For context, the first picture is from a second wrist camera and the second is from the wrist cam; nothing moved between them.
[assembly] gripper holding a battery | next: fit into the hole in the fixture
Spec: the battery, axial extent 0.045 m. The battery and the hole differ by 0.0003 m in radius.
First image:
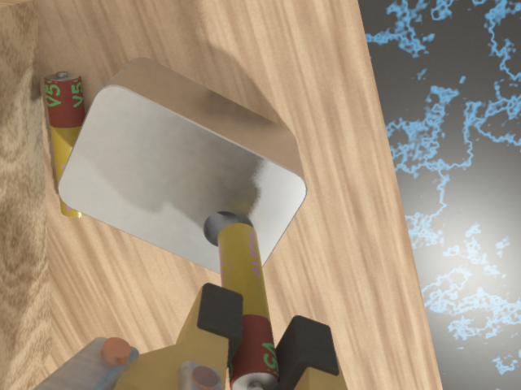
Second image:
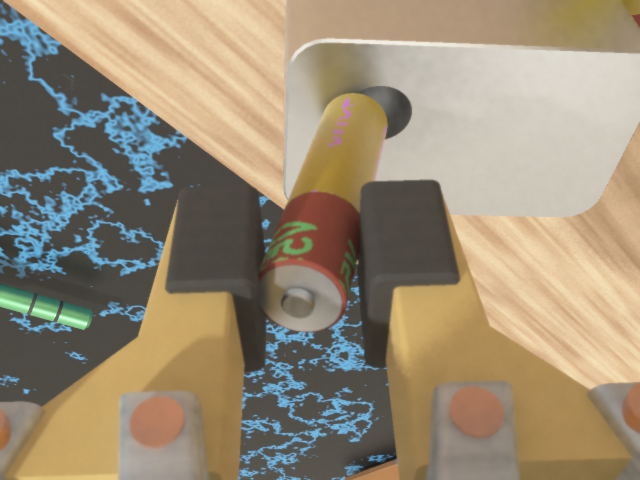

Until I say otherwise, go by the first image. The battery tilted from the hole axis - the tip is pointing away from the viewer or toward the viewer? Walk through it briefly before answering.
Tip at [237, 236]
30 mm back along its center line: [248, 329]
If it were straight, that would be at [233, 302]
The difference has a component of 30.1 px away from the viewer
At about 3.73 px/mm, that's 30.1 / 3.73 = 8.1 mm
Its rear end leans asin(8.1 / 30) = 16° that way, so its tip points toward the viewer
=> toward
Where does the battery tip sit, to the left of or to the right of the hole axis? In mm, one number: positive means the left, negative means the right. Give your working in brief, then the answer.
Tip at [237, 236], hole at [223, 229]
Gap along the axis ≈ 1.6 mm
Pushed straight in, it lands at [237, 233]
Its miss has a component of 13.8 px to the right
Scale that way ≈ 3.74 px/mm
Offset = 13.8 / 3.74 = 3.7 mm
=> -3.7
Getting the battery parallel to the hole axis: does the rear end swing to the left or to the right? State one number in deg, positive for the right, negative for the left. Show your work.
Tip at [237, 236]
30 mm back along its center line: [248, 329]
If it were straight, that would be at [233, 302]
The difference has a component of 17.5 px to the right
At about 4.53 px/mm, that's 17.5 / 4.53 = 3.9 mm
Its rear end leans asin(3.9 / 30) = 7° that way, so its tip points to the left
=> -7
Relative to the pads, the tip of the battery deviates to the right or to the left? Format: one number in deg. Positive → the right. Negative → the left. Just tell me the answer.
-12
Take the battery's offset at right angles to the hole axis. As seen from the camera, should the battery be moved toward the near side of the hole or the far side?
near
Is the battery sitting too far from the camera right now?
Yes
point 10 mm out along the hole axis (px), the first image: [222, 248]
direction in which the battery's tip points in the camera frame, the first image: [-0.11, -0.64, 0.76]
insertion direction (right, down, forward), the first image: [0.00, -0.41, 0.91]
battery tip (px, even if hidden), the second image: [355, 122]
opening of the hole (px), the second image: [377, 114]
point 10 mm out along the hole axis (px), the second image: [383, 155]
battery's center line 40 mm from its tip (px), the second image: [306, 276]
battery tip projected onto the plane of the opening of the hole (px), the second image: [354, 116]
